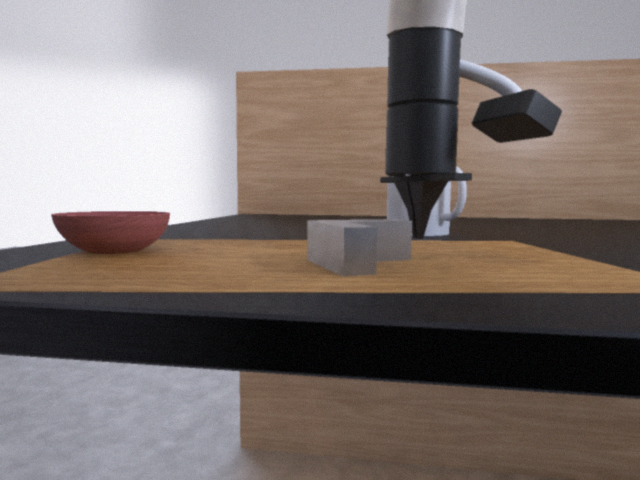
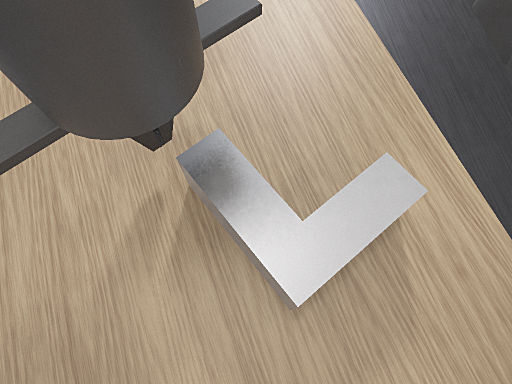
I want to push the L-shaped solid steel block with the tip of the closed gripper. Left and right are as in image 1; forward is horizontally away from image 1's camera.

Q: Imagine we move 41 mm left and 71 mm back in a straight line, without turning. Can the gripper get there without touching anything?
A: No.
